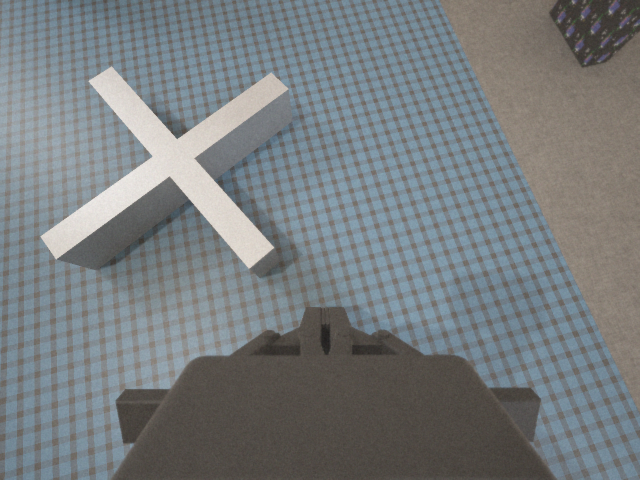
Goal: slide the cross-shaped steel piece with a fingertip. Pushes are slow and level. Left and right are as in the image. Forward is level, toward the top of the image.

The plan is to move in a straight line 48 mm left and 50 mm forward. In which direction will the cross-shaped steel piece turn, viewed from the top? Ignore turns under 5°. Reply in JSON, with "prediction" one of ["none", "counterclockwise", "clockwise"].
{"prediction": "none"}
